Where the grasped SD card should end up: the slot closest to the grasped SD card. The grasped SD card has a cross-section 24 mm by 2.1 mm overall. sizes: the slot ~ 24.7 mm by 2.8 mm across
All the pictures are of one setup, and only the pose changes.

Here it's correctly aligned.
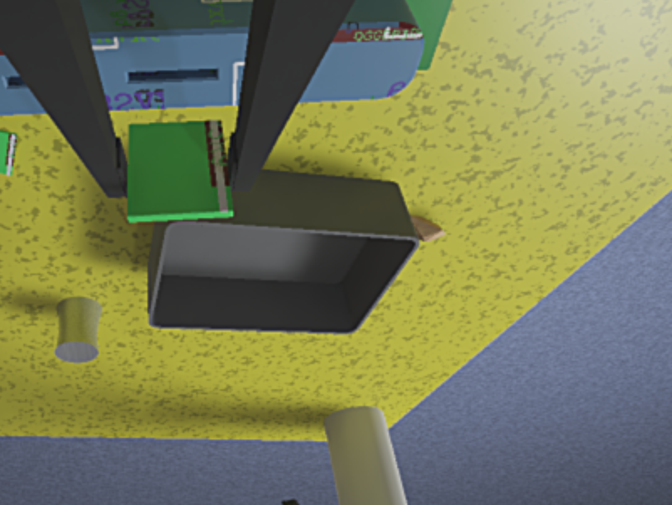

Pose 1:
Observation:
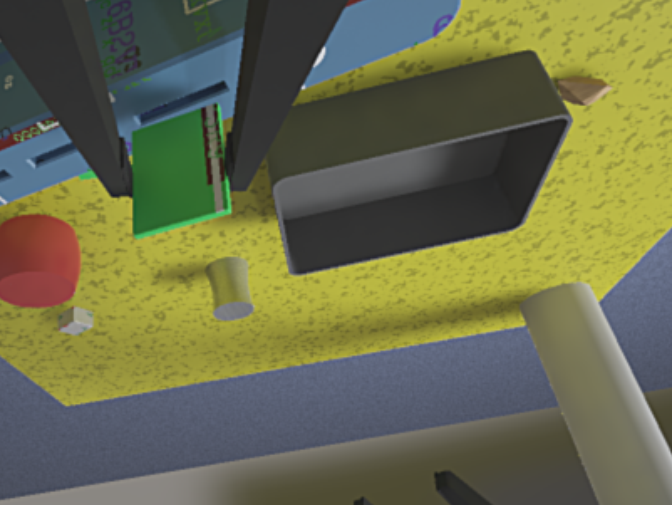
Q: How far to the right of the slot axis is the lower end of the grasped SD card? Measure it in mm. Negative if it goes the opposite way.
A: -2.0
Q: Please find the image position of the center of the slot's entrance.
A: x=180, y=104
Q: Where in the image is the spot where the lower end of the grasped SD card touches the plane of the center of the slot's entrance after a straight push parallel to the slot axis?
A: x=173, y=106
